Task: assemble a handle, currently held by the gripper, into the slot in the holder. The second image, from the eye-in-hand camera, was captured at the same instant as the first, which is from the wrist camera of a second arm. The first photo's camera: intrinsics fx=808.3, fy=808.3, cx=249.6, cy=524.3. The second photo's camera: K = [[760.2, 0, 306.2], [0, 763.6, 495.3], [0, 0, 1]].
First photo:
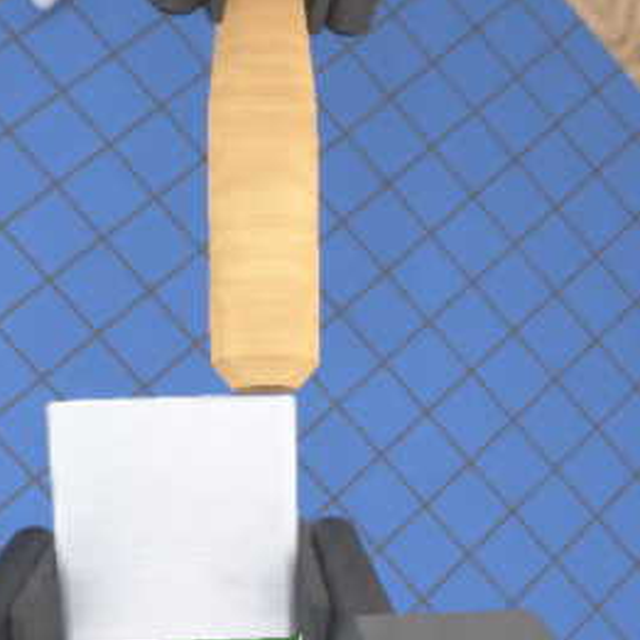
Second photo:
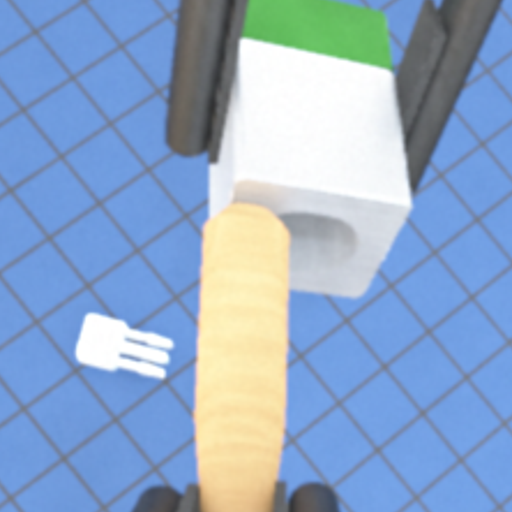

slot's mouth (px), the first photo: (176, 398)
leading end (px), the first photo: (265, 389)
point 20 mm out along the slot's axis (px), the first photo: (171, 270)
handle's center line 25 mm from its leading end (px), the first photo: (263, 228)
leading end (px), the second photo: (247, 215)
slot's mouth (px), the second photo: (306, 244)
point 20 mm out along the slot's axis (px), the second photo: (311, 323)
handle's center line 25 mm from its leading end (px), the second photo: (243, 332)
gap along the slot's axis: 1.0 mm
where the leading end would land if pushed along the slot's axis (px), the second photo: (247, 211)
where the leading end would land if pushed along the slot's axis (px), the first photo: (265, 396)
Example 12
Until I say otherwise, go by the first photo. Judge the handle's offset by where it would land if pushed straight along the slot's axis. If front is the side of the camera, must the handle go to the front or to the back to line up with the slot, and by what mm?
To the back, 7.0 mm.
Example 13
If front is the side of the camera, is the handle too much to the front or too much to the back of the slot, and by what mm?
Too much to the front, 7.0 mm.
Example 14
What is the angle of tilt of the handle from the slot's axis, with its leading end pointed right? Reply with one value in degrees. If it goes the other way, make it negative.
-1
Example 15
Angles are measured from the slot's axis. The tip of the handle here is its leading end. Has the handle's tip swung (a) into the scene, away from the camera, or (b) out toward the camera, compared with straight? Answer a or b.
b
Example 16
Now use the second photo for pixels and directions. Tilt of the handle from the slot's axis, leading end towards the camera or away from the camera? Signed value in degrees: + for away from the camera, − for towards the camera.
-9
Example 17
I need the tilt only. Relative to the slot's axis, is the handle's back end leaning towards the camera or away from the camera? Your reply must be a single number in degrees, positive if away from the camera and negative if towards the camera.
9
